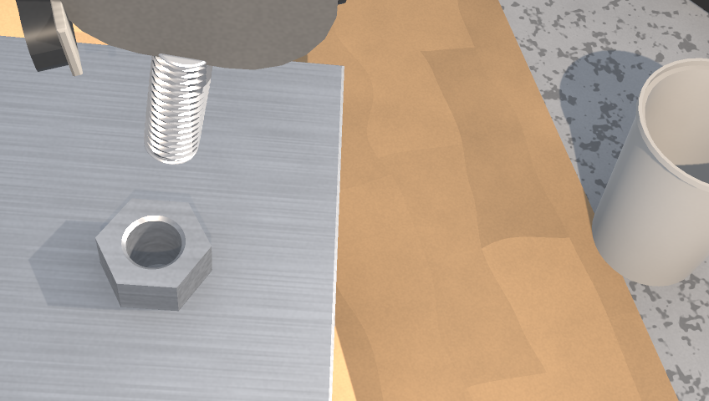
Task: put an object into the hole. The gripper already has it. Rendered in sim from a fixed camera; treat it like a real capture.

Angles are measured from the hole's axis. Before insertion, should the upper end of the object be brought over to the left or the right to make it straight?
left

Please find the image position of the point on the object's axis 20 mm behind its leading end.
(181, 68)

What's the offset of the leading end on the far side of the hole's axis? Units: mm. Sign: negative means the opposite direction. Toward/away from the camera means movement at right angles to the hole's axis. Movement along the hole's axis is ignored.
+4.6

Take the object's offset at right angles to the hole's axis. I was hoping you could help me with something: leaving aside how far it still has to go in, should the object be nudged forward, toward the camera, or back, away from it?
forward

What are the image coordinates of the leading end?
(171, 144)

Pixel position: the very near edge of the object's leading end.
(173, 165)

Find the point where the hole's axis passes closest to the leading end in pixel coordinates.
(145, 167)

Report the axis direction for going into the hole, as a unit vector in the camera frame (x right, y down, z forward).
[-0.11, 0.56, 0.82]

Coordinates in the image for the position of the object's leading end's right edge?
(198, 143)

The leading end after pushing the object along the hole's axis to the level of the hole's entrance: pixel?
(176, 219)

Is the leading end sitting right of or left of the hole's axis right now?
right

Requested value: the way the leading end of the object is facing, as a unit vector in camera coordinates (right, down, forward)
[-0.23, 0.58, 0.78]

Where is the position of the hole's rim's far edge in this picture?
(151, 218)

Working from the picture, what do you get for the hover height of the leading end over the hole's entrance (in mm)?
25.4 mm

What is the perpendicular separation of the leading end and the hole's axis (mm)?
6.7 mm
